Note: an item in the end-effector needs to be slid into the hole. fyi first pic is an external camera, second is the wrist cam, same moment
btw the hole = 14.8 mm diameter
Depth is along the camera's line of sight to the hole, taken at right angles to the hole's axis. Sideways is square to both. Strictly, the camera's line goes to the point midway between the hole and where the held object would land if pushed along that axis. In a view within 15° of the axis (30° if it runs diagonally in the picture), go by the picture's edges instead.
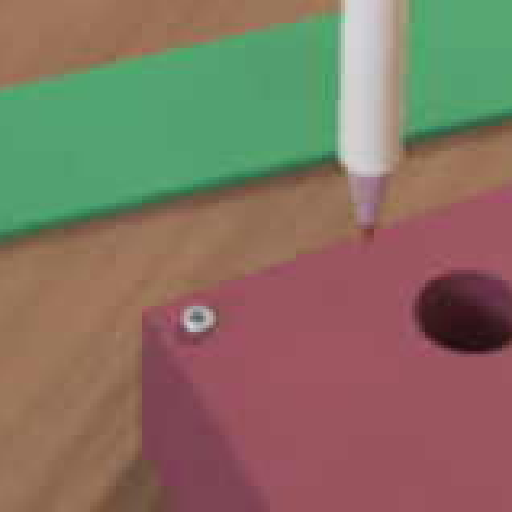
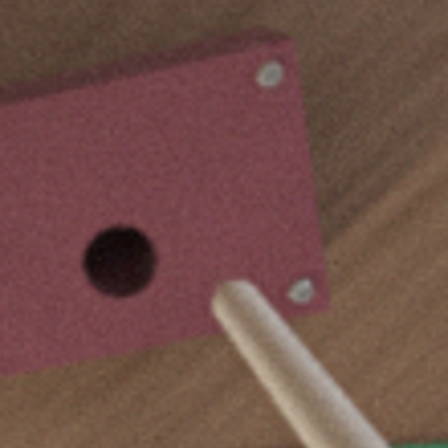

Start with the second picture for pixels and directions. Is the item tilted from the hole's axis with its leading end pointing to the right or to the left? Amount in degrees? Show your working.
Leading end at (217, 278)
50 mm back along its center line: (285, 367)
If it were straight, that would be at (278, 366)
The difference has a component of 5.8 px to the right
At about 7.07 px/mm, that's 5.8 / 7.07 = 0.8 mm
Its tail end leans asin(0.8 / 50) = 1° that way, so its leading end points to the left
=> 1° left
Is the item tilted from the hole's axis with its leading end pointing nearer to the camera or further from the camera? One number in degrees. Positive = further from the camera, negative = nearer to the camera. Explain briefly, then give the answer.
If it were straight, the item would be seen about 18° from end-on
It's seen about 19° from end-on
Its tail end leans 19 - 18 = 1° further from the camera, so its leading end points nearer to the camera
=> -1
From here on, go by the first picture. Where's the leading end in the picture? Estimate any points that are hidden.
(367, 240)
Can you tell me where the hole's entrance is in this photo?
(470, 312)
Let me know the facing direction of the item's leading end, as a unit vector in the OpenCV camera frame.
[0.05, 0.71, 0.70]
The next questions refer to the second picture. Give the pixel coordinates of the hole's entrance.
(120, 262)
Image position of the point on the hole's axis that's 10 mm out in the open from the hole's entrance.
(125, 275)
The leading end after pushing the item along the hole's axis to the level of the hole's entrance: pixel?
(199, 252)
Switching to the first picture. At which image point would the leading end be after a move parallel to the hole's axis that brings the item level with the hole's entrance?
(360, 342)
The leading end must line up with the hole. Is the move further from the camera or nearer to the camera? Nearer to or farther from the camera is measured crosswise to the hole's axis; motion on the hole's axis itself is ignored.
Further
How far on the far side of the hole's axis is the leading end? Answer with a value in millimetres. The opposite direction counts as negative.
-6.8
